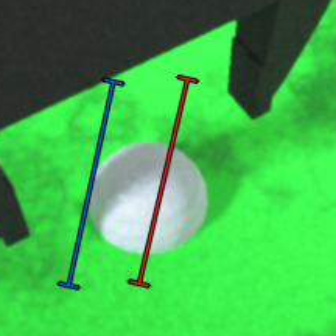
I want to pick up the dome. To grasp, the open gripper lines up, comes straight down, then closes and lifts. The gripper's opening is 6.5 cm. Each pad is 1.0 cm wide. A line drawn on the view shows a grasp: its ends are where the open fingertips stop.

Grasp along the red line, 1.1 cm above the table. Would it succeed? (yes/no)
no
